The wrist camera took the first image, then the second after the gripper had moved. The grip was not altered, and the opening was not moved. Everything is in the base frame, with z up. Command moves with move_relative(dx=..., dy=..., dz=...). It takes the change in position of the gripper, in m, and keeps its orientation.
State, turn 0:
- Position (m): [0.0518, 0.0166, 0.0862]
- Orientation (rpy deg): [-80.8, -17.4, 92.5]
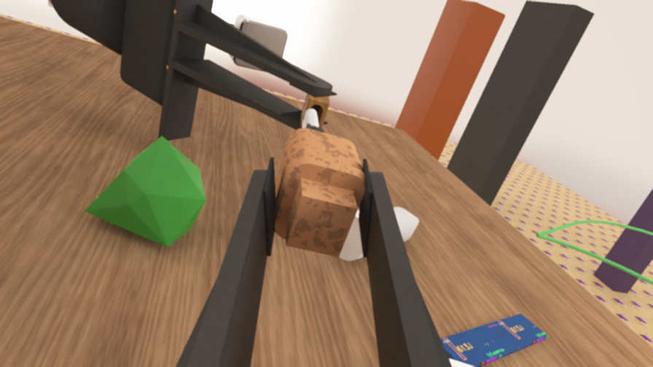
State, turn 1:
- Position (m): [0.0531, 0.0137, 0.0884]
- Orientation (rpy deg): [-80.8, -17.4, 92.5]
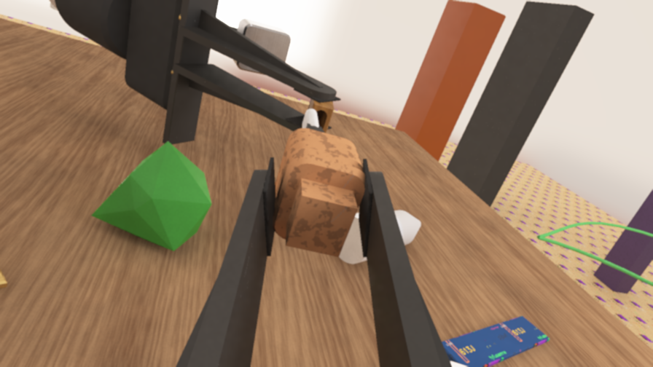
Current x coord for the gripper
0.0531

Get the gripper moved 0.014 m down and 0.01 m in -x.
move_relative(dx=-0.0100, dy=0.0000, dz=-0.0140)
